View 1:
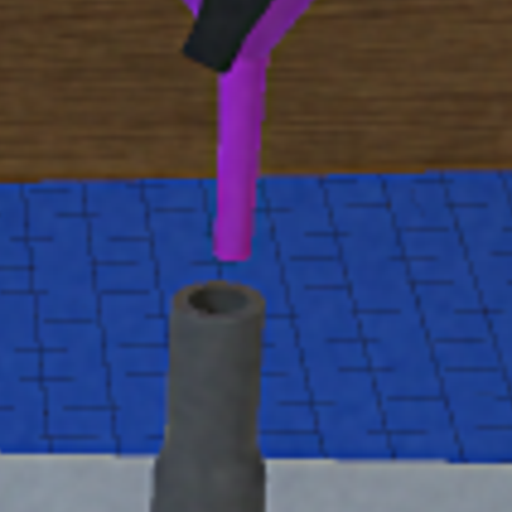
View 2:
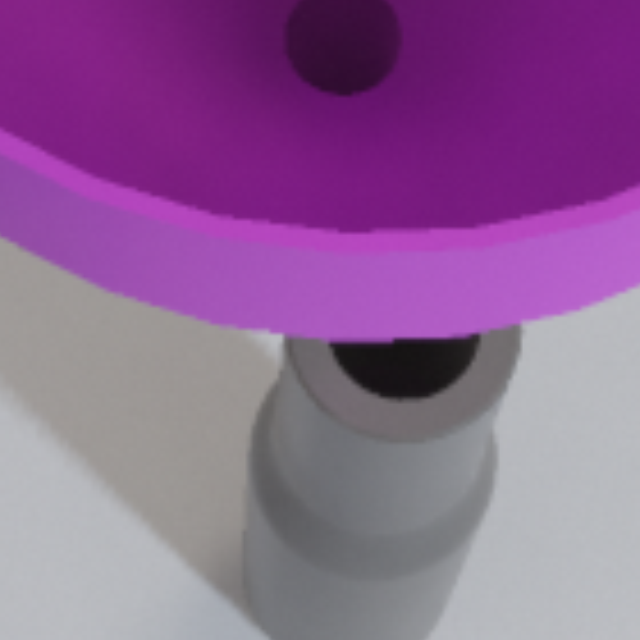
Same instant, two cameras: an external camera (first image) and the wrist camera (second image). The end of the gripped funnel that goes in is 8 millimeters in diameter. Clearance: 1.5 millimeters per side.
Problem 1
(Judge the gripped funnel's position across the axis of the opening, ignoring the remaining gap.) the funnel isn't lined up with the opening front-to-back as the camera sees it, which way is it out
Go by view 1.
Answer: back, away from the camera
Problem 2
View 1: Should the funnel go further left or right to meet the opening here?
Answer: left
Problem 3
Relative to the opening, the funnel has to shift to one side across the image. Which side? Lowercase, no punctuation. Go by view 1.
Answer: left
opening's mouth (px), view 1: [218, 300]
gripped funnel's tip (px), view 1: [232, 254]
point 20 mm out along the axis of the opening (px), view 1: [223, 195]
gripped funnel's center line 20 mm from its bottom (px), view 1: [239, 148]
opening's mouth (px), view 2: [403, 325]
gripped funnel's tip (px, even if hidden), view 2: [326, 275]
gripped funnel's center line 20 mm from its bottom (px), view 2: [334, 162]
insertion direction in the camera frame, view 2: [-0.02, 0.09, 1.00]
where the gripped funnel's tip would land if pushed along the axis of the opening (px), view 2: [322, 306]
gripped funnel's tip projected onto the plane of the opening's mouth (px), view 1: [231, 287]
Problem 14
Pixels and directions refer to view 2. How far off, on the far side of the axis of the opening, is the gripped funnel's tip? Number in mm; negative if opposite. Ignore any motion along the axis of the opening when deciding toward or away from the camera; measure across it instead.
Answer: 0.3
